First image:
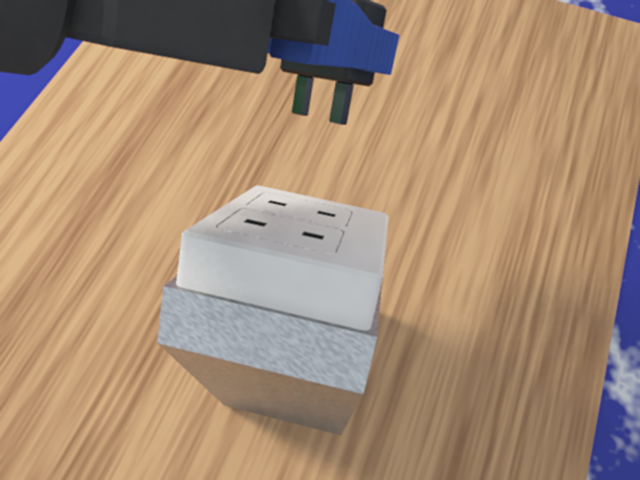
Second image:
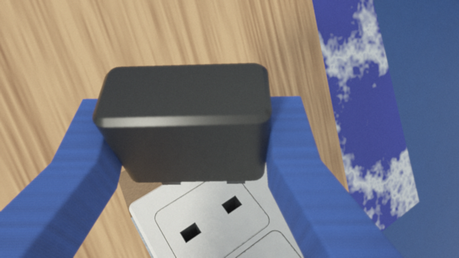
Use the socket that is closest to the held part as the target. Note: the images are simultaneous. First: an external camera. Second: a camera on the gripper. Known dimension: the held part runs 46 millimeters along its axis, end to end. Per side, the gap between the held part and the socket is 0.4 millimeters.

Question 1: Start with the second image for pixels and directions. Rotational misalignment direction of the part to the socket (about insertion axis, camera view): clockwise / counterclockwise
clockwise
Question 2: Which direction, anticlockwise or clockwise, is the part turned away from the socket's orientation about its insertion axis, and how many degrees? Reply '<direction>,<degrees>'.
clockwise,34.8
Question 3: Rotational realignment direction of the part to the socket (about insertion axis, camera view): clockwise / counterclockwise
counterclockwise
